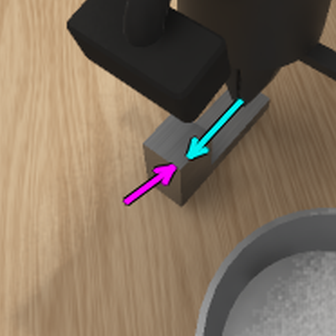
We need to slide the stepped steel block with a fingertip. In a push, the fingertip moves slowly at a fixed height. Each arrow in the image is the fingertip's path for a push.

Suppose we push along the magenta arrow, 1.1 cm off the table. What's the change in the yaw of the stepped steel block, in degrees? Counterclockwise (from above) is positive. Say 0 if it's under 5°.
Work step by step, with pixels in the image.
The push goes from (126, 201) to (172, 167).
In the image, it goes mostly right.
The center of mass is at (196, 146).
The push's line passes through the center of mass.
Pushing right, through the center of mass, slides it with almost no turn.
Answer: 0
